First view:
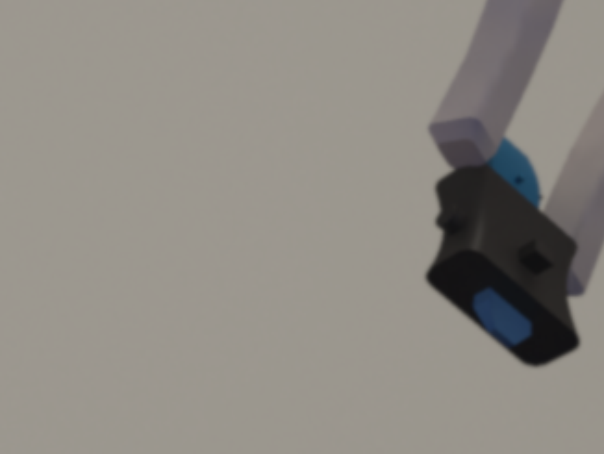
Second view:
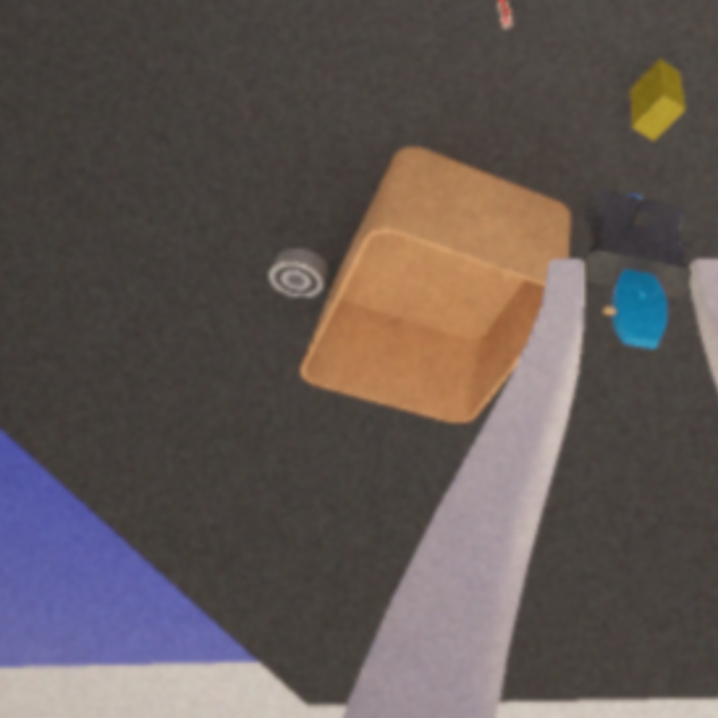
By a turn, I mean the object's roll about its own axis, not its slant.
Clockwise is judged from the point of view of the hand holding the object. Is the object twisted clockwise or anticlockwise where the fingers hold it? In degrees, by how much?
16° clockwise
